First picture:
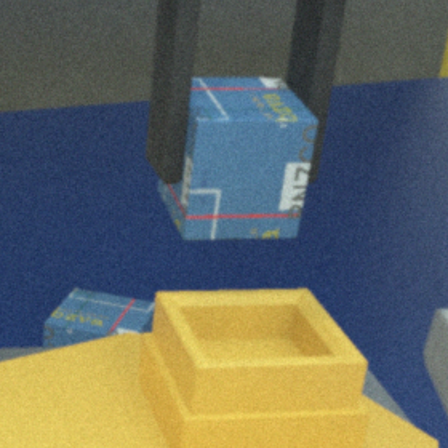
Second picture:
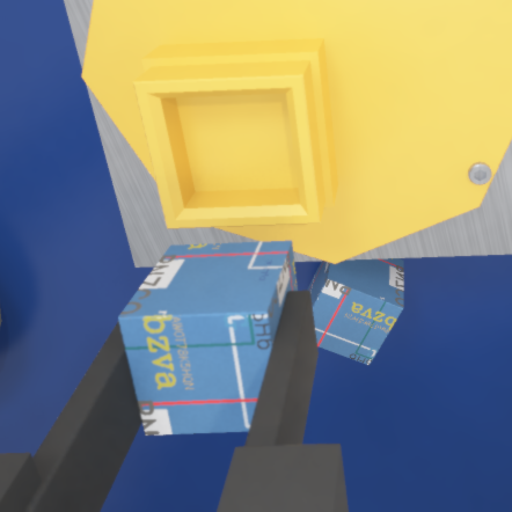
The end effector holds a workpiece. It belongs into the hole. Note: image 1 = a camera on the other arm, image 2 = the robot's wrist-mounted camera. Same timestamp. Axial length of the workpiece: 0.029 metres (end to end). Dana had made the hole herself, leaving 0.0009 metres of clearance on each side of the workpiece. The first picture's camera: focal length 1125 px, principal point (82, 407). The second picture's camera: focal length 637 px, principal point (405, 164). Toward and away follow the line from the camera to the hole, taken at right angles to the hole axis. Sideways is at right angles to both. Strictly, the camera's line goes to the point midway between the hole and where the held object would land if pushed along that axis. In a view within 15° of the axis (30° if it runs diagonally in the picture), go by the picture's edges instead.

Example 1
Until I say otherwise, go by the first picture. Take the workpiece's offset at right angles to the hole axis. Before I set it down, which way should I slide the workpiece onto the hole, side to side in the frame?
Right

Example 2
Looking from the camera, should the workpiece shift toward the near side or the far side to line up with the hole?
Near side

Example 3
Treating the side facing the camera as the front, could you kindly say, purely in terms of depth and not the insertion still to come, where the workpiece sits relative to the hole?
Behind it

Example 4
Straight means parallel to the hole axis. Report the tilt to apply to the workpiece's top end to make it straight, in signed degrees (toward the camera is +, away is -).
-5.0°

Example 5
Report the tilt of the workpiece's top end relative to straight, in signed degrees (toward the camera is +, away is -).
+5.0°

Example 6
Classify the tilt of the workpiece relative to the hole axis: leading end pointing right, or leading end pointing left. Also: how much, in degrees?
left, 1.1 degrees

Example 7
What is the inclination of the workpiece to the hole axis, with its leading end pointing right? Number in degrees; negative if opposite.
-1.1
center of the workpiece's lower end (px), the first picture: (224, 213)
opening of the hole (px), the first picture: (256, 324)
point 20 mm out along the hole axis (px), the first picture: (268, 242)
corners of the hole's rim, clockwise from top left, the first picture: (179, 299), (296, 296), (339, 351), (212, 355)
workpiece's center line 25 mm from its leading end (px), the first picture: (239, 114)
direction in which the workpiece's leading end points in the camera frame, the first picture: [-0.06, 0.82, 0.57]
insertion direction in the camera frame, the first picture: [-0.05, 0.87, 0.50]
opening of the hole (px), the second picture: (230, 156)
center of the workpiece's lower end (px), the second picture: (239, 294)
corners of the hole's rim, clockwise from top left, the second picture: (157, 101), (284, 96), (299, 208), (181, 212)
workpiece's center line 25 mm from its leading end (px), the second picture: (209, 363)
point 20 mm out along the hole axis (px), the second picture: (207, 196)
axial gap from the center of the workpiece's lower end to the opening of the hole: 1.6 cm
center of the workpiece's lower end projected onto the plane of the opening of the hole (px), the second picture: (254, 255)
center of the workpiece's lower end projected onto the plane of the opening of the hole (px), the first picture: (217, 275)
